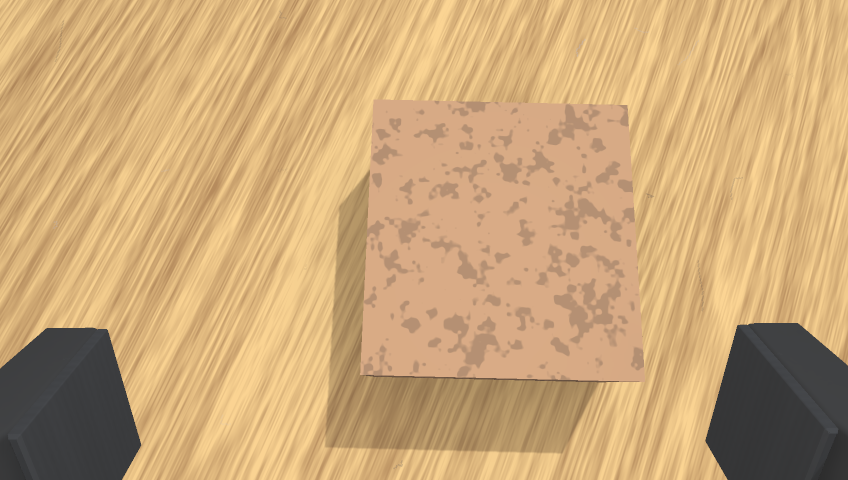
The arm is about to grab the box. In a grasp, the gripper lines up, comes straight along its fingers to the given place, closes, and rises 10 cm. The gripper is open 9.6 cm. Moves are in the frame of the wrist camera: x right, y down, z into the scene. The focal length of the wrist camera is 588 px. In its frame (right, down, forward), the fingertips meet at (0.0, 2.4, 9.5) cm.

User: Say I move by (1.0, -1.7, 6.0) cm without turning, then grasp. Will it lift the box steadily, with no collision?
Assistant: Yes.

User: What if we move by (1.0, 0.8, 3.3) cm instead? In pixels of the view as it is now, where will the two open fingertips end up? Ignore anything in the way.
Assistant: (247, 389) and (686, 386)

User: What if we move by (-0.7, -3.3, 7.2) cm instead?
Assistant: (230, 208) and (568, 206)
